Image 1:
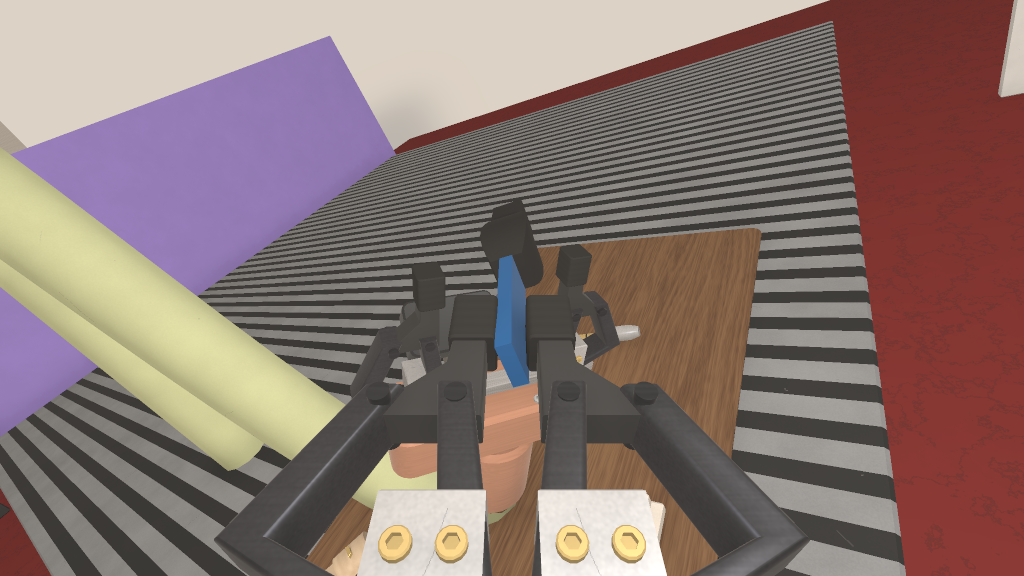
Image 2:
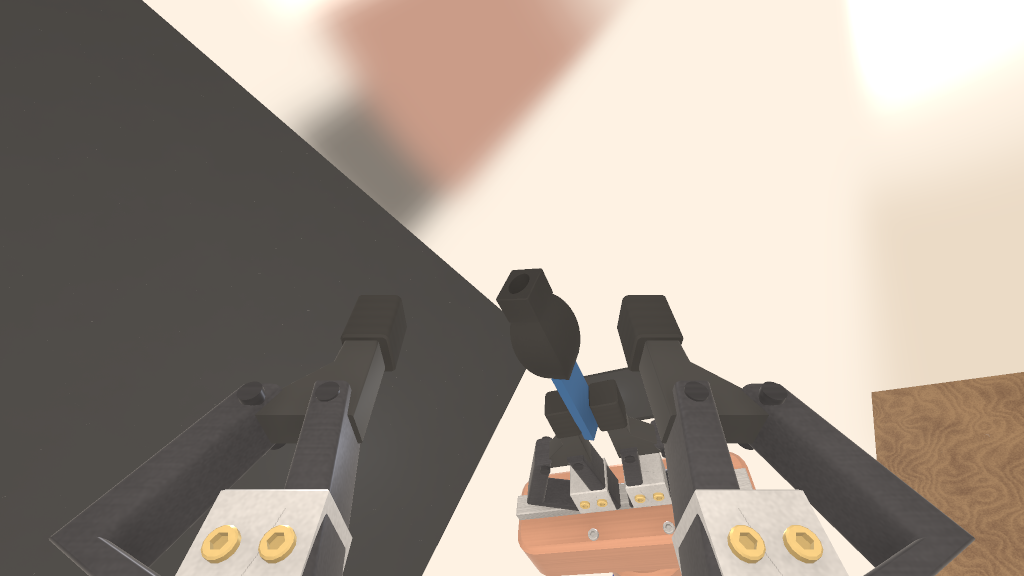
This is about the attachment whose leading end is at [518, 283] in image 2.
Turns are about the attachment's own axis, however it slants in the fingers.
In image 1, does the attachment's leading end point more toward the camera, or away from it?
Away

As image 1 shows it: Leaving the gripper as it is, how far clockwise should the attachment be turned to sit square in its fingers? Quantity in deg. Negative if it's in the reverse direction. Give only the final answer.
19

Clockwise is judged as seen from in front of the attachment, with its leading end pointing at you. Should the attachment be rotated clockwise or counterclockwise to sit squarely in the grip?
Counterclockwise

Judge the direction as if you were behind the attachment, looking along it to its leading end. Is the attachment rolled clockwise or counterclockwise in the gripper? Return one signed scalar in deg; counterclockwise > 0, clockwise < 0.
19

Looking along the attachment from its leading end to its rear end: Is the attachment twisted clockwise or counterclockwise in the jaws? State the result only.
Clockwise
